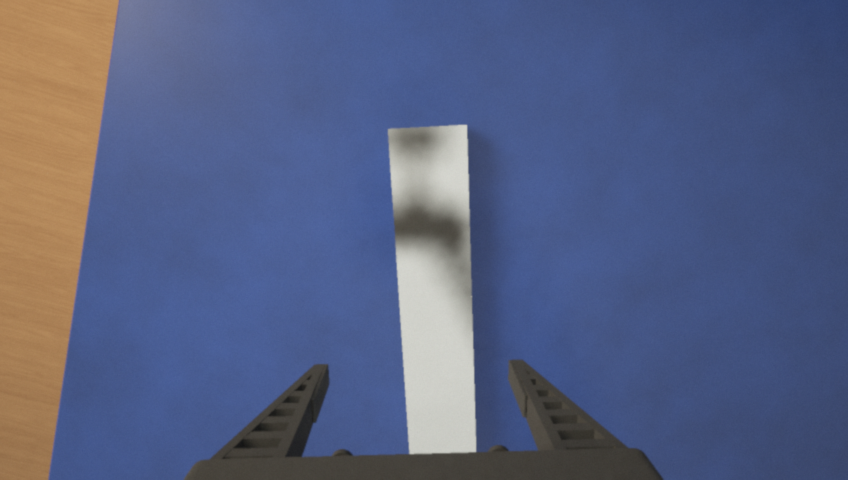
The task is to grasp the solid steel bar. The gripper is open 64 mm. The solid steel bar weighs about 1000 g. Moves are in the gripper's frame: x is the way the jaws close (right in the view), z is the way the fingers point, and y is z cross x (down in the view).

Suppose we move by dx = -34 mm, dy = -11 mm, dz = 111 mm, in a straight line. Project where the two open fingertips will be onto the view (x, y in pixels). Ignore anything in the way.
(305, 262) and (413, 260)

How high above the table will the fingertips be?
0 mm

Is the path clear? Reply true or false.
false

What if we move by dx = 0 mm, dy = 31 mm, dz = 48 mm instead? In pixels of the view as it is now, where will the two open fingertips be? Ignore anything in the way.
(352, 381) and (485, 378)

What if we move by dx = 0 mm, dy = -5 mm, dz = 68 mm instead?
(354, 295) and (480, 292)

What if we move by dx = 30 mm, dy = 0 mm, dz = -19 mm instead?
(411, 402) and (612, 397)

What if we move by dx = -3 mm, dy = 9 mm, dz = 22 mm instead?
(332, 367) and (488, 363)

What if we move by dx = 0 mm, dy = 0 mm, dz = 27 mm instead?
(341, 340) and (495, 337)

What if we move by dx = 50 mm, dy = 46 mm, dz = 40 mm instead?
(458, 417) and (594, 414)

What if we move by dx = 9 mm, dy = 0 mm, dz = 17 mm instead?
(361, 351) and (523, 347)

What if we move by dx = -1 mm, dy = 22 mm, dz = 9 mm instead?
(334, 414) and (498, 409)
